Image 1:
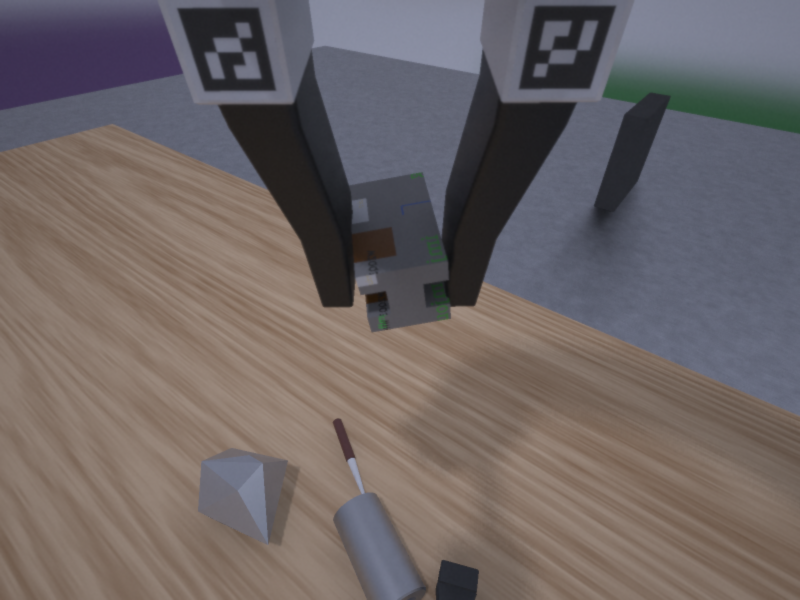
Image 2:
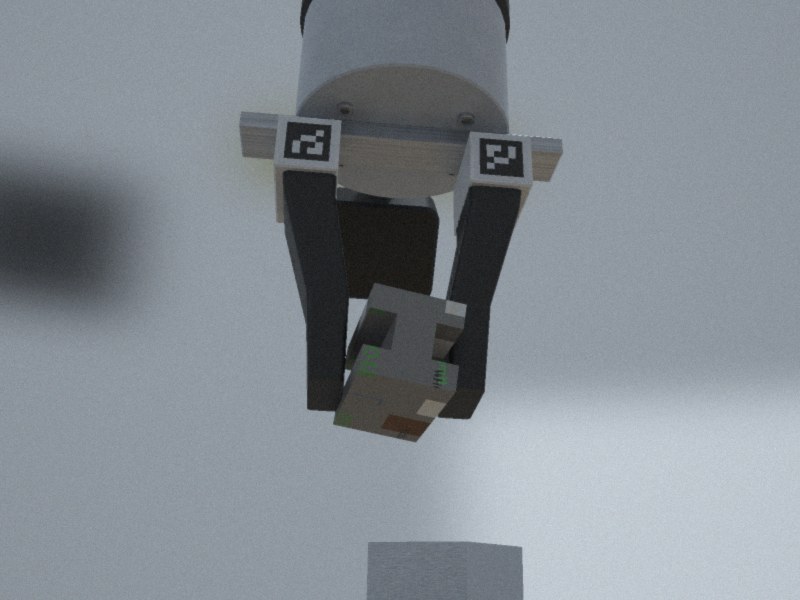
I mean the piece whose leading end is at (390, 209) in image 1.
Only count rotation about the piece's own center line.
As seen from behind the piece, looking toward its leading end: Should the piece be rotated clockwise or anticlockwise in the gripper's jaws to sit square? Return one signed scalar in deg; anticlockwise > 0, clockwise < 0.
-7
